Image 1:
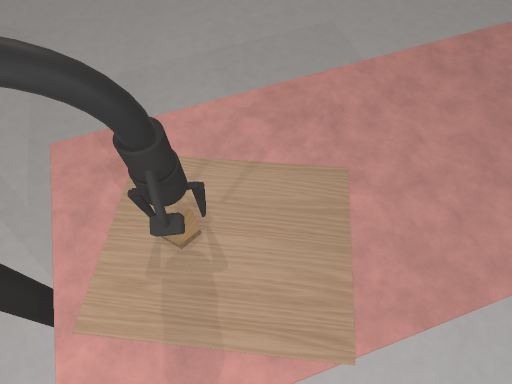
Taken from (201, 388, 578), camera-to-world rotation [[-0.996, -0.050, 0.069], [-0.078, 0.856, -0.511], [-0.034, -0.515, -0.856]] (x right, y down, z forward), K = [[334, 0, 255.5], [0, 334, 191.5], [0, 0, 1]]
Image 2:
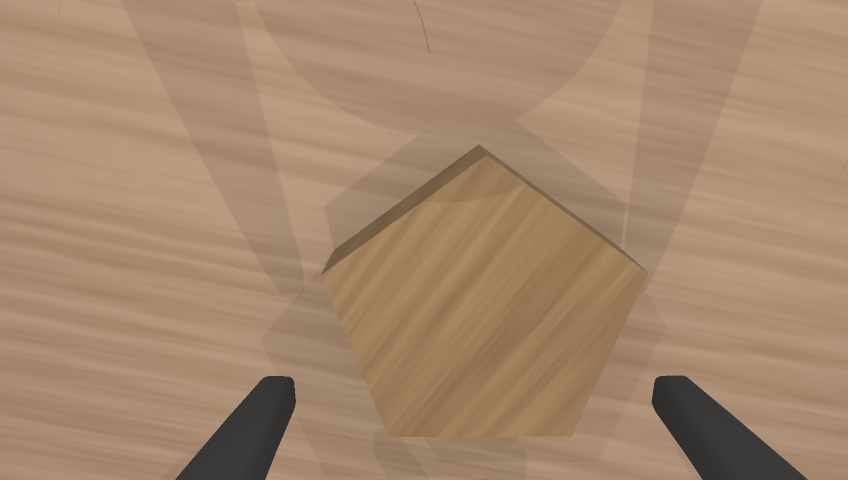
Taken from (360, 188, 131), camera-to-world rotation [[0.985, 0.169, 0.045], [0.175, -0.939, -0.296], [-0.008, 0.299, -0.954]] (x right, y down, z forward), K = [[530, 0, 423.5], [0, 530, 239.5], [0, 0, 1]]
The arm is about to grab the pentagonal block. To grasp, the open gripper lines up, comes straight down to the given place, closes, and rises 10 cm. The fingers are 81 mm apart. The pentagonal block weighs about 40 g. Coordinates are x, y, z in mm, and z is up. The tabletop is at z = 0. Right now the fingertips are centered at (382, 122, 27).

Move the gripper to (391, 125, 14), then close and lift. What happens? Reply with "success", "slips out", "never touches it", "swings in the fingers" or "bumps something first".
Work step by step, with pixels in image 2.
Open fingertips: (347, 357) and (672, 357)
Their height above the table: 14 mm
Way in: clear.
The fingers overlap it by 5 mm from their tips.
Width at the pads: 59 mm
Once gripped, the pads press on it about 20° from head-on.
Weight: about 40 g
Center of mass: (479, 306), 12 mm horizontally from the middle of where it's gripped
The pads can hold that.
Answer: success
